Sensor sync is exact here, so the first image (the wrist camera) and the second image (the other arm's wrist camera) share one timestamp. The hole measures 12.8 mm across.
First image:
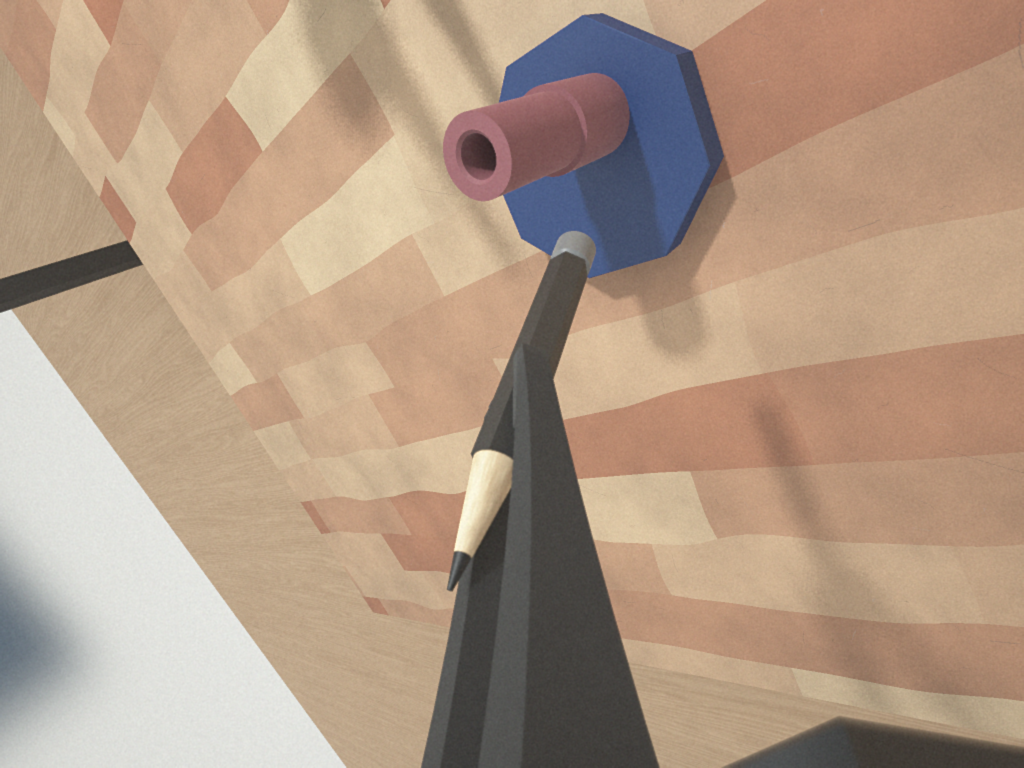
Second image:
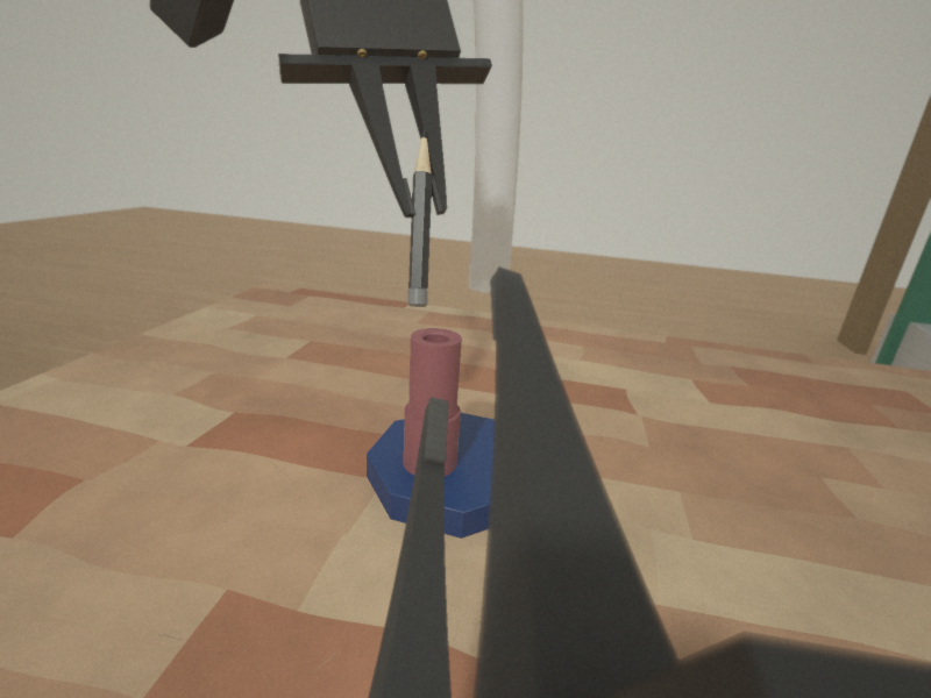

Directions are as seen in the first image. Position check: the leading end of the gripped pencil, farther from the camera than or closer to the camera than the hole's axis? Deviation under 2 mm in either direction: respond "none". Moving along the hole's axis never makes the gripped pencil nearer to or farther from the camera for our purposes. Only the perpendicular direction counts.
closer

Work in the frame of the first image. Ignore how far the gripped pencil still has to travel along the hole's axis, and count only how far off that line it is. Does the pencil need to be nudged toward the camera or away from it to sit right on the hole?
Away from it

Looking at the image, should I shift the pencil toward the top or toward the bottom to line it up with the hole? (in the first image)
Shift it toward the top of the image.

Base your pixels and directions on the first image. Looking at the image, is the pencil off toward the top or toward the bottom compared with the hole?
It's off toward the bottom of the image.

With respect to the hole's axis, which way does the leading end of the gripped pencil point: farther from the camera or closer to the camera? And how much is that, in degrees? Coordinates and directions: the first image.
farther, 7.5 degrees

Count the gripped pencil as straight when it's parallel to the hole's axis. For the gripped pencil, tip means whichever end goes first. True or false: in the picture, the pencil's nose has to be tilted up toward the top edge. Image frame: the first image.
False

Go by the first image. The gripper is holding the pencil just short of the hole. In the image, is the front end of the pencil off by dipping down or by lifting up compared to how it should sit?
up

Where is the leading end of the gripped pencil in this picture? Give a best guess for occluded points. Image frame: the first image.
(576, 246)

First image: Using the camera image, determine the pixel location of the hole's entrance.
(476, 157)

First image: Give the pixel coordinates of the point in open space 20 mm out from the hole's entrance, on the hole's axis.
(429, 173)

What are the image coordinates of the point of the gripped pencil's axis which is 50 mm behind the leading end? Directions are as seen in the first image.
(526, 381)

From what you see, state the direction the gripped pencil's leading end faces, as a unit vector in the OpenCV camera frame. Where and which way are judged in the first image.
[0.29, -0.74, 0.61]

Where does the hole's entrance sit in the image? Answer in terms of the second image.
(436, 336)

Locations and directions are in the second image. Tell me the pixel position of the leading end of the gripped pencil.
(417, 306)

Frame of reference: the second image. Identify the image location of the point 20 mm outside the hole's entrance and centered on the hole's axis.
(438, 296)

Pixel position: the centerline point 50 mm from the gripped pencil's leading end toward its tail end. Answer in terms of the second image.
(421, 214)

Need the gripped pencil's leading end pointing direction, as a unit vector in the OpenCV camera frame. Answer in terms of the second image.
[-0.04, 1.00, 0.00]

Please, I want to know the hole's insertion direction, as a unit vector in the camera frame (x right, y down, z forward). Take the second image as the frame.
[-0.07, 0.92, 0.38]

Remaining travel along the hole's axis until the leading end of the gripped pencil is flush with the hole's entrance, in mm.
3 mm

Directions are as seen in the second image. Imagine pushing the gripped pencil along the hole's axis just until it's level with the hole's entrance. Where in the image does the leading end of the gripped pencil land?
(417, 311)

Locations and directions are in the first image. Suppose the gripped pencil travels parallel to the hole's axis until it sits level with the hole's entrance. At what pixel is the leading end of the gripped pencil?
(581, 242)
